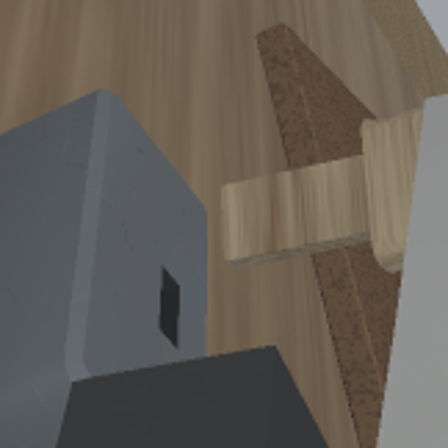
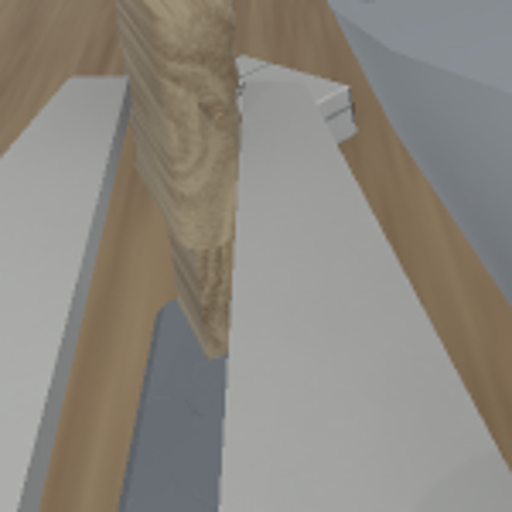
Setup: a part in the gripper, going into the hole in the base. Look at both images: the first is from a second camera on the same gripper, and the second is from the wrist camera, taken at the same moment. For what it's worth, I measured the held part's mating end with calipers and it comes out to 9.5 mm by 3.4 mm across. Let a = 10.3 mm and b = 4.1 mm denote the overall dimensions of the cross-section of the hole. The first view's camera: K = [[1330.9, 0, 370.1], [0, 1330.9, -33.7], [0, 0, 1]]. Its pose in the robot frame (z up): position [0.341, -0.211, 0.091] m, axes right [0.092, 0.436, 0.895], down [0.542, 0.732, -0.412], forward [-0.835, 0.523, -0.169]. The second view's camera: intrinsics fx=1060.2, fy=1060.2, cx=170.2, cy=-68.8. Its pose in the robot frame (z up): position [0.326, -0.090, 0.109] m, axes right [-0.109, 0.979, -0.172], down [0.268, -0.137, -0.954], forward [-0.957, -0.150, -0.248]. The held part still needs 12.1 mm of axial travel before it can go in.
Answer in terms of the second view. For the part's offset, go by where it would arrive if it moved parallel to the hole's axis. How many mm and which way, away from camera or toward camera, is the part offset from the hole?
3 mm away from the camera.

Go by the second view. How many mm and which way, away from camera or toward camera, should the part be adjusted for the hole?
3 mm toward the camera.

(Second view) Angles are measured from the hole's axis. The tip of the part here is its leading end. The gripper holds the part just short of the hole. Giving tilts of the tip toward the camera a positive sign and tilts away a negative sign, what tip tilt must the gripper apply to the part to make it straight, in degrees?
+11°

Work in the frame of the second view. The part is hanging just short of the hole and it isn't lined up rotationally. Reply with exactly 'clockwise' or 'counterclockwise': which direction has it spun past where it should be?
counterclockwise

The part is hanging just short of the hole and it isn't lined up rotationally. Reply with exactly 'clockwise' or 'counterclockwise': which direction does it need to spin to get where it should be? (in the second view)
clockwise

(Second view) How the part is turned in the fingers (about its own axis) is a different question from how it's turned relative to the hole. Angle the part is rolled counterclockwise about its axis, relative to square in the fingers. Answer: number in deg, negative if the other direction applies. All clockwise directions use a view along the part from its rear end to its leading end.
25

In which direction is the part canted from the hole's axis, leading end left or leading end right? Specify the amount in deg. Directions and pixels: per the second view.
4° left

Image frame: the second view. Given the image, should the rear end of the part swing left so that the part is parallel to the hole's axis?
yes

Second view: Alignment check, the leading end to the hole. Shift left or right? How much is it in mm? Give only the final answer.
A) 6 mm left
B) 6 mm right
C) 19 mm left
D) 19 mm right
B

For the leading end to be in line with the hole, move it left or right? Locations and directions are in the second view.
right
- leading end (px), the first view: x=228, y=227
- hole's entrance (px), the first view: x=169, y=306
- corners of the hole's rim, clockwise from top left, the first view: x=162, y=266, x=179, y=286, x=177, y=348, x=159, y=328
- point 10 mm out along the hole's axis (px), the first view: x=240, y=276
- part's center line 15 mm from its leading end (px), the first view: x=342, y=202
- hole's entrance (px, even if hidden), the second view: x=280, y=421
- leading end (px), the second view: x=206, y=327
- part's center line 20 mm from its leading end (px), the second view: x=190, y=188
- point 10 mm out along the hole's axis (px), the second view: x=267, y=347
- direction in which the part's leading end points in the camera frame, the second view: [0.10, 0.90, 0.42]
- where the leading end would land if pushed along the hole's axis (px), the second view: x=223, y=416
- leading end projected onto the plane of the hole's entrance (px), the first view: x=142, y=264
